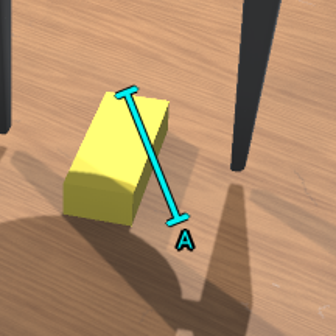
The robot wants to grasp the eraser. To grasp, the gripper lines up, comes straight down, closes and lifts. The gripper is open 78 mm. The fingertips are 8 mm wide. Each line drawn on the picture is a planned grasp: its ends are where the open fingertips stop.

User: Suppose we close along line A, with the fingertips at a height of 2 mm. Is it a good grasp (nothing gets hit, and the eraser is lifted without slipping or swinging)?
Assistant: No.
